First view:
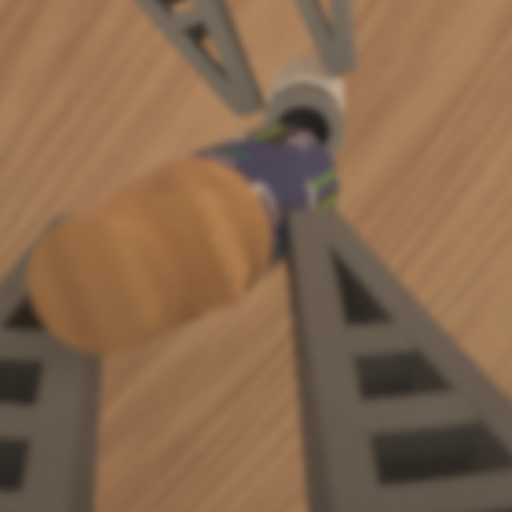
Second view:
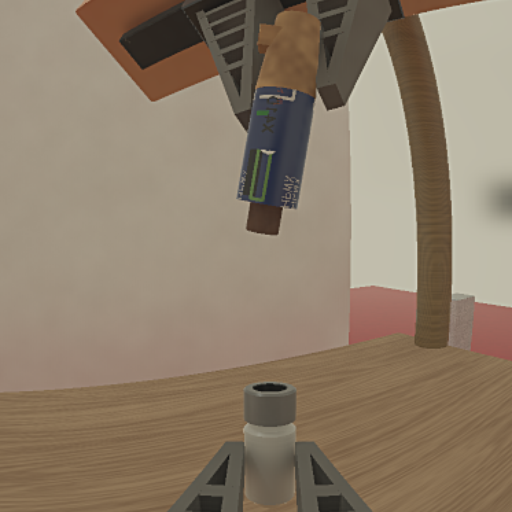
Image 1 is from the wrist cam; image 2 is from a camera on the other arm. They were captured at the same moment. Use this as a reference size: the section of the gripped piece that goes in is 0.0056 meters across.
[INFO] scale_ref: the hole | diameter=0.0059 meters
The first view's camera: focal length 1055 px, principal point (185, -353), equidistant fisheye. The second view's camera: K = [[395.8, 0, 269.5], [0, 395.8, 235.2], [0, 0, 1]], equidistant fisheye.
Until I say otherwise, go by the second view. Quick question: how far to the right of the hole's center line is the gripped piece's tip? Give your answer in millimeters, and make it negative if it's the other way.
-1

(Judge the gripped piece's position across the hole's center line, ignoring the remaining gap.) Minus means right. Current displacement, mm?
1 mm

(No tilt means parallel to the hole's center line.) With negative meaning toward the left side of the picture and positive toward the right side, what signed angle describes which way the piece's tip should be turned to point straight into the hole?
+10°

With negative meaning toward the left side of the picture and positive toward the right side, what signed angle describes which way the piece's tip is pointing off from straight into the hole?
-10°

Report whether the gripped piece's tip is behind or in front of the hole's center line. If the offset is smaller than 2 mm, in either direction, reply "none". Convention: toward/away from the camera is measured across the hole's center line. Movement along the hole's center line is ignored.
in front

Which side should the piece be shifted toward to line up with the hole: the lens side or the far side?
the far side

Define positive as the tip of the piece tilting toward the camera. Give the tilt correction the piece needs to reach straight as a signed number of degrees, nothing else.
13

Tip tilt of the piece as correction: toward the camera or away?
As correction, the tip should be tilted 13° toward the camera.
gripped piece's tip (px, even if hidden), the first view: (293, 176)
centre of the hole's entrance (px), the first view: (302, 132)
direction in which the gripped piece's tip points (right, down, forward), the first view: [0.37, 0.30, 0.88]
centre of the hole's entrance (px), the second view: (269, 387)
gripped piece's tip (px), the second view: (261, 232)
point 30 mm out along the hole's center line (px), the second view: (269, 220)
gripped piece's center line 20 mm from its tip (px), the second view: (281, 116)
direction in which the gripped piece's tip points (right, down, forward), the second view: [-0.17, 0.98, 0.10]
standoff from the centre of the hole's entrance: 27 mm
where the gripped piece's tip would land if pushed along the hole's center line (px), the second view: (261, 392)
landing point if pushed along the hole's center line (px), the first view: (301, 102)

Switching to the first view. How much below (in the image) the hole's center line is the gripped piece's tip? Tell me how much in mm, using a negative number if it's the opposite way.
-4

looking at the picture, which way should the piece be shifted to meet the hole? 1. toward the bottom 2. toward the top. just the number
1
